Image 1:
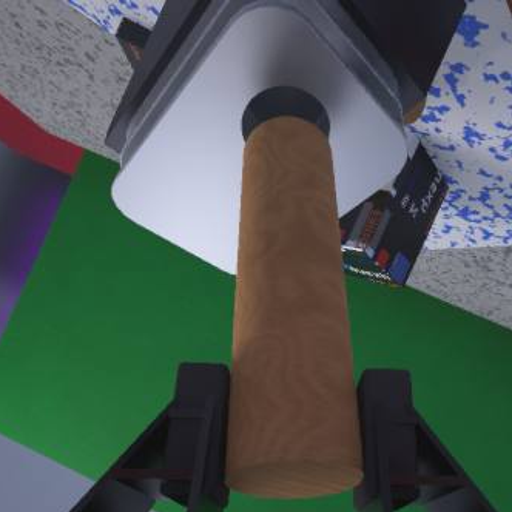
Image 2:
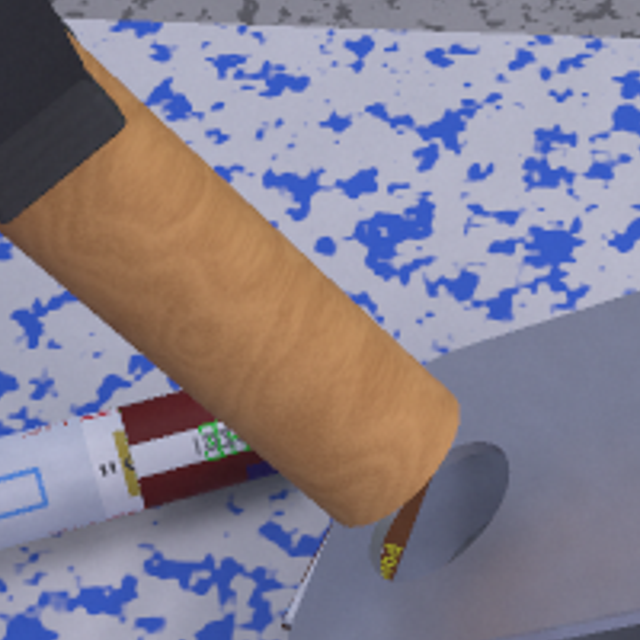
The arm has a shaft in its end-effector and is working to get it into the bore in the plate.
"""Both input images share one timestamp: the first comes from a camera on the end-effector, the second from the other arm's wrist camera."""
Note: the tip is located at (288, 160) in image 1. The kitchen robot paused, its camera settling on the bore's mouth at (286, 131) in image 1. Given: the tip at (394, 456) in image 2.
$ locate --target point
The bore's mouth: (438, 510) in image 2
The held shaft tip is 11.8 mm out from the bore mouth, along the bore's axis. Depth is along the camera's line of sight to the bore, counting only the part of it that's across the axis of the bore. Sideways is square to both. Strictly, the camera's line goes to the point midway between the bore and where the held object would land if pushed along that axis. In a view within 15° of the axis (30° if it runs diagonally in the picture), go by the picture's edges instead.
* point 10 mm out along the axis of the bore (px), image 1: (285, 153)
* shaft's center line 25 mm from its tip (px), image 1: (289, 221)
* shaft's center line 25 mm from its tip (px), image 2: (279, 353)
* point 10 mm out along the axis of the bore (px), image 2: (398, 469)
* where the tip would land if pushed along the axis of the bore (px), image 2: (441, 504)
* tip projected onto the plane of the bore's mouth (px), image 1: (288, 133)
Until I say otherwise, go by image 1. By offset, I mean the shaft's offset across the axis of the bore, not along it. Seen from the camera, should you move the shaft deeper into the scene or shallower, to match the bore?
Shallower
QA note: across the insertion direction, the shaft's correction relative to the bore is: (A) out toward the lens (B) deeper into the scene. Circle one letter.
A
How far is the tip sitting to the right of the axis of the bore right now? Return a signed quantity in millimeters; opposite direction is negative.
0.7
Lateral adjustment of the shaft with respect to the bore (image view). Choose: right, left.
Left
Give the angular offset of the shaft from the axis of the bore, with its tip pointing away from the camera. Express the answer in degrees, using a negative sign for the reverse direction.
3.0
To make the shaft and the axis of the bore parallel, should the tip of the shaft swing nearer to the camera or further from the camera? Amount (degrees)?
nearer, 3.0°
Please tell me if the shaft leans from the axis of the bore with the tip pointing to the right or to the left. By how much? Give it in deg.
left, 1.4°
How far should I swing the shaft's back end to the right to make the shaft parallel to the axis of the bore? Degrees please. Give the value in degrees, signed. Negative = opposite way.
-1.4
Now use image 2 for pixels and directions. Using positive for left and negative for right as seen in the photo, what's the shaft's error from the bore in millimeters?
-0.9 mm
